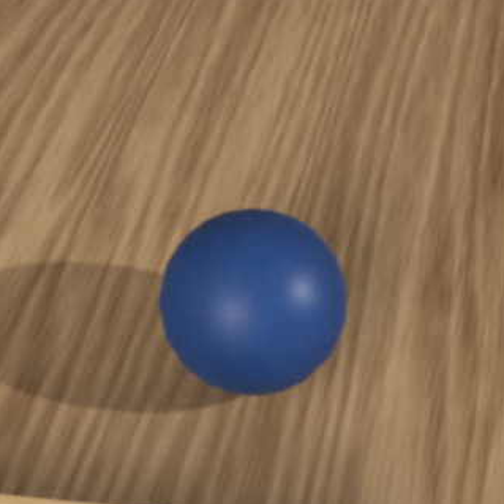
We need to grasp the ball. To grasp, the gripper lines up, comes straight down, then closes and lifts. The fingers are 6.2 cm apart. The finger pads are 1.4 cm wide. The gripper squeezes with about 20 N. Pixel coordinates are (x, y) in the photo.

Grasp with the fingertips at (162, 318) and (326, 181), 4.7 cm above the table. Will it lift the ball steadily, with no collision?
No
